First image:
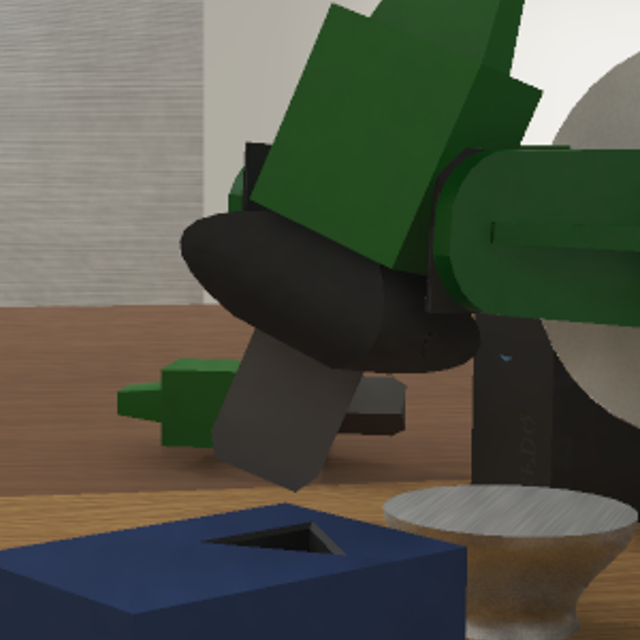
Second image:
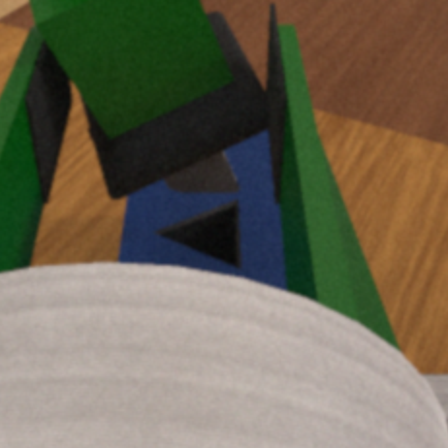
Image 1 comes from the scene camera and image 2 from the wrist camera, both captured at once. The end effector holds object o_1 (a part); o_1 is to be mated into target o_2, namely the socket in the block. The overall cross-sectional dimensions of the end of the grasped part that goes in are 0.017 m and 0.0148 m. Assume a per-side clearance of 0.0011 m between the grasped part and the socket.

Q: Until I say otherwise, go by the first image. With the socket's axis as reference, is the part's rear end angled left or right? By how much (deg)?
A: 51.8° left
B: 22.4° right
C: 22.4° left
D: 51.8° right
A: B
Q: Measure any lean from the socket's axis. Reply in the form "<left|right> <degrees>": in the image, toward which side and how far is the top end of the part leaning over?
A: right 22.4
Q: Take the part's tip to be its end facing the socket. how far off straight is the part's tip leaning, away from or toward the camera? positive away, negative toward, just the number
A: +3.6°
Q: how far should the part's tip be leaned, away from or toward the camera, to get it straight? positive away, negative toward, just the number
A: -3.6°
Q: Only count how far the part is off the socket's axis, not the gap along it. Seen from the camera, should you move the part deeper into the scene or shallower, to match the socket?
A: Deeper
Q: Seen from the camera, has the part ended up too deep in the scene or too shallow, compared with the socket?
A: Too shallow
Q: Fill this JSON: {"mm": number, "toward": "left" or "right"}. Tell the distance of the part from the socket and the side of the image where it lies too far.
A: {"mm": 4, "toward": "left"}
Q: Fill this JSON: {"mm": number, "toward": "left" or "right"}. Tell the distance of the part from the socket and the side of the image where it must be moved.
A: {"mm": 4, "toward": "right"}
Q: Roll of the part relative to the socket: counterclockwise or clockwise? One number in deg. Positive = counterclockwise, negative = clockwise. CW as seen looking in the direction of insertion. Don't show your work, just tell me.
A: 16.4
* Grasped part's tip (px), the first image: (256, 469)
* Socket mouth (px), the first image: (285, 539)
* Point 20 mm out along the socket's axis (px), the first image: (286, 409)
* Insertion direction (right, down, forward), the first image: [0.00, 0.99, 0.12]
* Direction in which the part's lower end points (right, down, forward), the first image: [-0.38, 0.91, 0.19]
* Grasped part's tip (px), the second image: (213, 179)
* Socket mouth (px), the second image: (210, 232)
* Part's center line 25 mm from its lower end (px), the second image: (177, 111)
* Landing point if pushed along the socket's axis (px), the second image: (213, 216)
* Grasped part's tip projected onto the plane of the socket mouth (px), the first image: (256, 543)
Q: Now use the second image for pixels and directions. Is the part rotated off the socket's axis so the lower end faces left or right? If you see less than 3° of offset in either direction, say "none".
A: Right
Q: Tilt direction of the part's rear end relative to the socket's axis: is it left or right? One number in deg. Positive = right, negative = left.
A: -17.1
